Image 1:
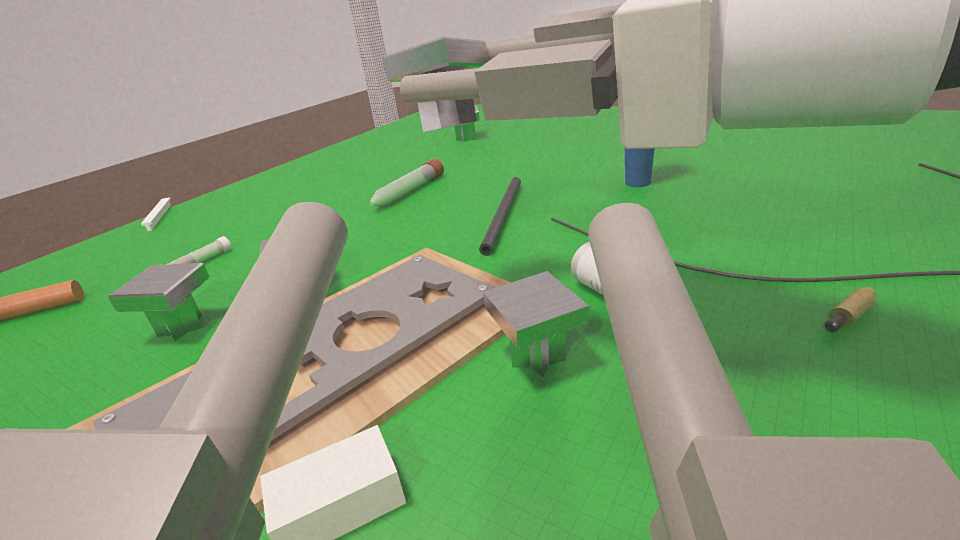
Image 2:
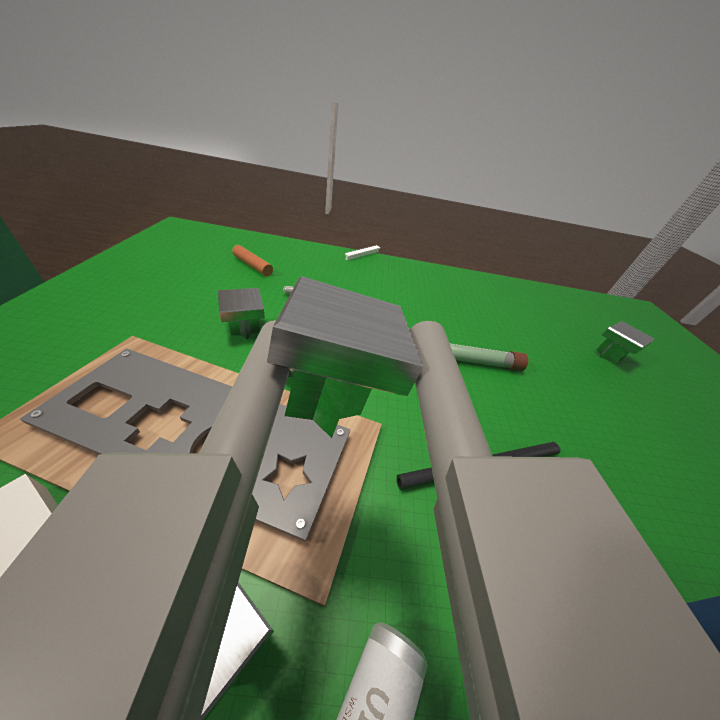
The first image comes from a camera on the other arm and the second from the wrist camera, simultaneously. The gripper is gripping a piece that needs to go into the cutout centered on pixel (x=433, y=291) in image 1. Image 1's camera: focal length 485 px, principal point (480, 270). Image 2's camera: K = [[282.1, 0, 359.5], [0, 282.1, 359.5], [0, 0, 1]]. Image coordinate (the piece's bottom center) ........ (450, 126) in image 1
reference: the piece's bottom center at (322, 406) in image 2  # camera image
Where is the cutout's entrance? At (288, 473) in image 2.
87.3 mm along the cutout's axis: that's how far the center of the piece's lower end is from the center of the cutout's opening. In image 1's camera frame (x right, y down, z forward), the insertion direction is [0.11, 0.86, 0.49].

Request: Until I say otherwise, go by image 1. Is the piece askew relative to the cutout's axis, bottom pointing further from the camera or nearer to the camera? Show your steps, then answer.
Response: If it were straight, the piece would be seen about 77° from end-on
It's seen about 91° from end-on
Its rear end leans 91 - 77 = 14° further from the camera, so its bottom points nearer to the camera
=> nearer
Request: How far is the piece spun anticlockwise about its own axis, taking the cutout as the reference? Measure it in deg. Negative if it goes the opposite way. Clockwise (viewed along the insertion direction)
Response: 17
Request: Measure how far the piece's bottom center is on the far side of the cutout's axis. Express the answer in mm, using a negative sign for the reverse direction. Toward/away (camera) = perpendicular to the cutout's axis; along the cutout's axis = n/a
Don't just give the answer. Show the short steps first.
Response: Image 1: bottom at (450, 126), cutout at (433, 291)
Image 2: bottom at (322, 406), cutout at (288, 473)
Let g be the gap along the axis, d the offset away from image 1's camera, and s the offset to the right in image 1
s ≈ 22.3 mm
In image 1 it looks 76.1 mm out along the axis: 0.86 g + 0.52 d - 0.02 s = 76.1
In image 2 it looks 12.0 mm across the axis (right is positive): 0.93 d + 0.38 s = 12.0
Solving: g = 86.7 mm, d = 3.8 mm
=> 3.8
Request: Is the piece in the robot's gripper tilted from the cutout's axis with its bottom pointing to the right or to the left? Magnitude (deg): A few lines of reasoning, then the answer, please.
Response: Bottom at (450, 126)
30 mm back along its center line: (437, 60)
If it were straight, that would be at (440, 59)
The difference has a component of 3.0 px to the left
At about 2.19 px/mm, that's 3.0 / 2.19 = 1.4 mm
Its rear end leans asin(1.4 / 30) = 3° that way, so its bottom points to the right
=> right, 3°
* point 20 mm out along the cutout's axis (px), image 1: (427, 260)
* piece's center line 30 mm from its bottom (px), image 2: (347, 329)
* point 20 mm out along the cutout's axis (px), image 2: (287, 456)
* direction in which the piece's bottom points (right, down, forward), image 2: [-0.31, 0.80, 0.51]
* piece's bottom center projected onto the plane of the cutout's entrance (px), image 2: (313, 503)
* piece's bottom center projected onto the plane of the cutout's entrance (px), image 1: (471, 281)
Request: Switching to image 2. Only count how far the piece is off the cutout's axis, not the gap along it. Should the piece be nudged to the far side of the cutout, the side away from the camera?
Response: Yes
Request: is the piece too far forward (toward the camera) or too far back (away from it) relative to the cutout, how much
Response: too far forward, 18.1 mm
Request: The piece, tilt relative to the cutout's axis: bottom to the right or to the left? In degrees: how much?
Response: left, 11°
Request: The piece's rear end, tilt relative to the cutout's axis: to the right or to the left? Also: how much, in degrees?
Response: right, 11°
